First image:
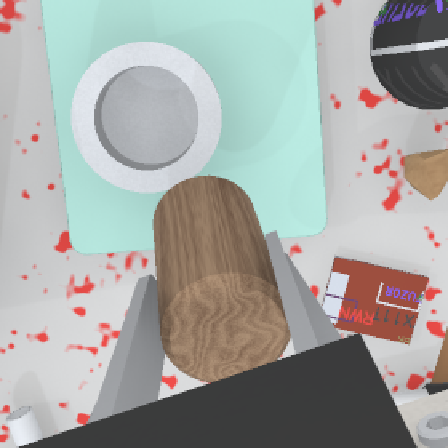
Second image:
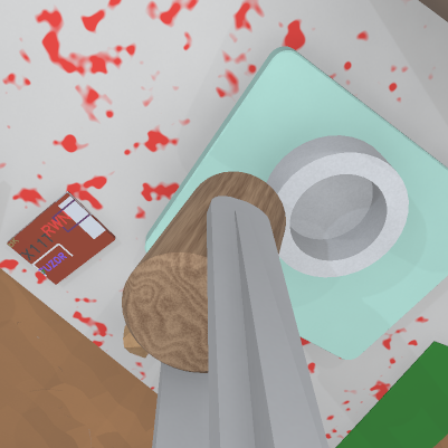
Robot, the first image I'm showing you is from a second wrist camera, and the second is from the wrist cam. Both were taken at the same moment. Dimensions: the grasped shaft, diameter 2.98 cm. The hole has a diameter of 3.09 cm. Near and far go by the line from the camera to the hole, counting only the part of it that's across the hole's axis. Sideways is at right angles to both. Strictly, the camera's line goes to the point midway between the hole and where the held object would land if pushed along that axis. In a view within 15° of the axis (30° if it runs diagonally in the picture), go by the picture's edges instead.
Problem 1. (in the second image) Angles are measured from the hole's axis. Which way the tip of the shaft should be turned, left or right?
It should be turned to the left.
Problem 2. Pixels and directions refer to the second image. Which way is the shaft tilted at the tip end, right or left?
Right
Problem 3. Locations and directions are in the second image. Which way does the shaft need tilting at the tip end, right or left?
Left
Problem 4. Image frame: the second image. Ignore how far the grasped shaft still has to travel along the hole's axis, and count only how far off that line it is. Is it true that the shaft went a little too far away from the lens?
No
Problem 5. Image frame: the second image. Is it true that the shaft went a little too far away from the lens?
No
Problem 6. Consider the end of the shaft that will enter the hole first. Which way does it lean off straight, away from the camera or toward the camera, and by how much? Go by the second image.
Away from the camera, 10.6°
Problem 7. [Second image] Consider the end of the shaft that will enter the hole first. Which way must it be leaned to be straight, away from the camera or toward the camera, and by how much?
Toward the camera, 10.6°
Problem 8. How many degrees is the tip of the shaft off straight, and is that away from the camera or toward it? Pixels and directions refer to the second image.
10.6°, away from the camera
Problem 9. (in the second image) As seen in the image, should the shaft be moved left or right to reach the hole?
Right
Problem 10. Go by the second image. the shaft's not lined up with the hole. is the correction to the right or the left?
to the right
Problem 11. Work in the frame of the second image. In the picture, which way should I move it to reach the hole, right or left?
right
